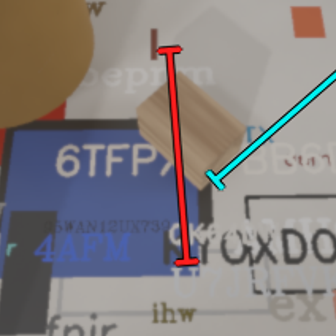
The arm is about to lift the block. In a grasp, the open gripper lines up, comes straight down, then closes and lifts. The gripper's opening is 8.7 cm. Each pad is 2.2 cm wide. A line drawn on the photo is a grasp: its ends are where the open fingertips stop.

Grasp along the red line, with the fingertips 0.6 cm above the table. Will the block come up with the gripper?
Yes
